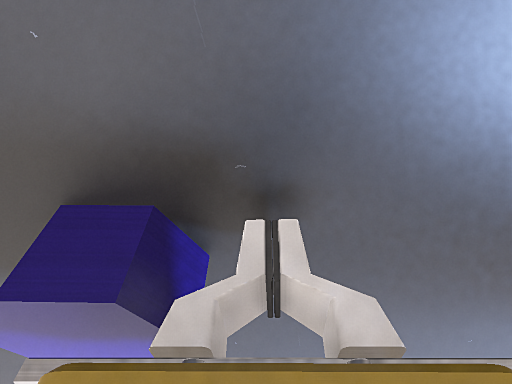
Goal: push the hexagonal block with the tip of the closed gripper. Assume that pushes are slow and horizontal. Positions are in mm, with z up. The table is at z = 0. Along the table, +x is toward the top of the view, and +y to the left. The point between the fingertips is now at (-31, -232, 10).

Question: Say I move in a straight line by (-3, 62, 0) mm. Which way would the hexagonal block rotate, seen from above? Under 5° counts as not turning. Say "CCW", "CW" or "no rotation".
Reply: CCW

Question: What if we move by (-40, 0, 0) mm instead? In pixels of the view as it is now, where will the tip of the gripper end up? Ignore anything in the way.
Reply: (268, 297)
